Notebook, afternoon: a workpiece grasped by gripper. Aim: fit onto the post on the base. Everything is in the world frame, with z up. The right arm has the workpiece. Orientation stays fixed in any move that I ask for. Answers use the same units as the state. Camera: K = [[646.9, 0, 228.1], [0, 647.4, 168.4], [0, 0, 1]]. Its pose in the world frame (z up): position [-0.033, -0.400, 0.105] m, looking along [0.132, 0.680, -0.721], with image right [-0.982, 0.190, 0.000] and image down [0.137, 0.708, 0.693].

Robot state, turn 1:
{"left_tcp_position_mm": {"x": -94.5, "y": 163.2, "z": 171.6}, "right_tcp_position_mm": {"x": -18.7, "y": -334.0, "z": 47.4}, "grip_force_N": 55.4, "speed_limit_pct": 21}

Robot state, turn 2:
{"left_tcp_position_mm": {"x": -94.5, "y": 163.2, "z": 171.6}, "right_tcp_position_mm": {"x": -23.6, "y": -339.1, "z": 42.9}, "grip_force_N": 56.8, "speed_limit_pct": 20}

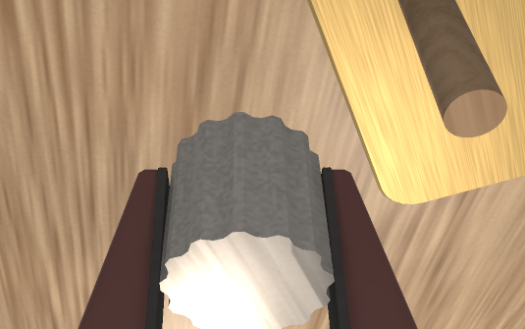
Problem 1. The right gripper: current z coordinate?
42.9
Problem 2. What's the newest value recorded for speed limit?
20%
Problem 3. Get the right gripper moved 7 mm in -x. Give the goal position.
{"x": -30.6, "y": -339.1, "z": 42.9}
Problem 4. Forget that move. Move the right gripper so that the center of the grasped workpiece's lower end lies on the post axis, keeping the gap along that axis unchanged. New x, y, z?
{"x": -54.7, "y": -342.4, "z": 42.9}
